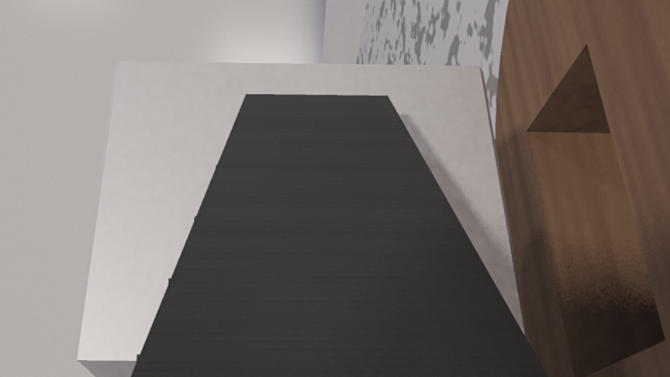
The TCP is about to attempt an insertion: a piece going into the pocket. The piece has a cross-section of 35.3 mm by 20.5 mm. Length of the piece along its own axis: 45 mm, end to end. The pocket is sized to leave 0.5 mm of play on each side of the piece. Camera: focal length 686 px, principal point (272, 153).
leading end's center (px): (480, 233)
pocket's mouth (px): (580, 213)
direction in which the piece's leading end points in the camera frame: [1.00, 0.01, 0.01]
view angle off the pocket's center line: 65°
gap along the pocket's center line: 13 mm
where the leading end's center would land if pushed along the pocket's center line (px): (585, 235)
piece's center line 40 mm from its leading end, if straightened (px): (150, 228)
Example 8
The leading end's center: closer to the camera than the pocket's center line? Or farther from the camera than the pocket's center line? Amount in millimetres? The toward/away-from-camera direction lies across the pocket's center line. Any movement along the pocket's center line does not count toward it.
closer, 1 mm
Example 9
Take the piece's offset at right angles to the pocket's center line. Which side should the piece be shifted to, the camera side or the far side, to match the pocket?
The far side, 1 mm.
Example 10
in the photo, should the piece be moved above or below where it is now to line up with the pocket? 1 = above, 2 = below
1
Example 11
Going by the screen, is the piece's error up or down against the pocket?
The error is down on the screen.
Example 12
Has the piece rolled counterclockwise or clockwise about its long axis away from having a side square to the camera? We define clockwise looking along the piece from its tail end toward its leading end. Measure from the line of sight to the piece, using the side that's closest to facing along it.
counterclockwise
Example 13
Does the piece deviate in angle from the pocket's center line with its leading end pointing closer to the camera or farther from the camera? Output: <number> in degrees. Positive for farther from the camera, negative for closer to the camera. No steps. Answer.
-1
